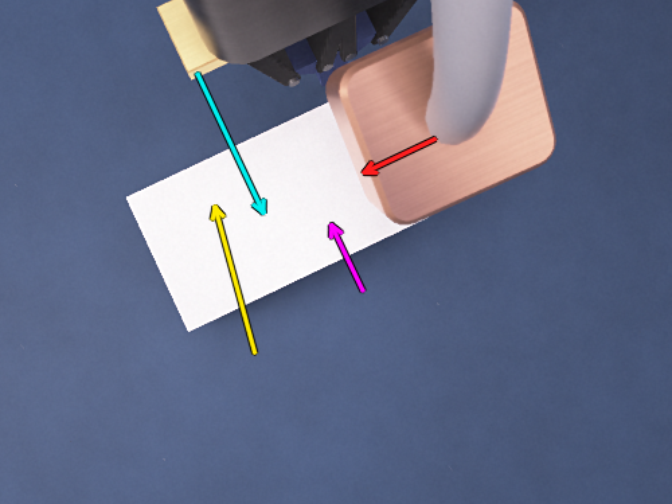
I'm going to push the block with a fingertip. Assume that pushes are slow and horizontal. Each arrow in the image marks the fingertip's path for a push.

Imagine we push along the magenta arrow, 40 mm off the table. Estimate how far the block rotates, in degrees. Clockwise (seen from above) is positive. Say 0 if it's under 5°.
-10

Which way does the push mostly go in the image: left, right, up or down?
up
